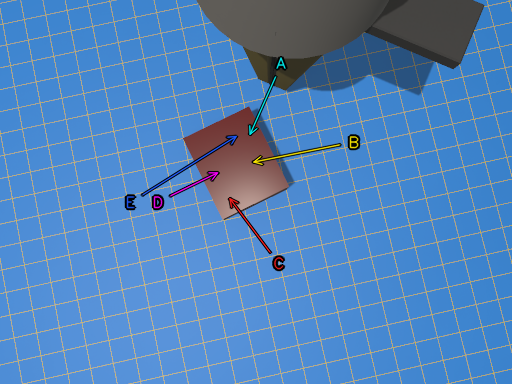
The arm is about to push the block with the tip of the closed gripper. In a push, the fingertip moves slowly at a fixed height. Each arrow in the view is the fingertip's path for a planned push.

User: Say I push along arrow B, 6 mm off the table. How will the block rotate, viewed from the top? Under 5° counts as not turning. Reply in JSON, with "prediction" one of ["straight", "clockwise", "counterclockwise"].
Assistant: {"prediction": "straight"}
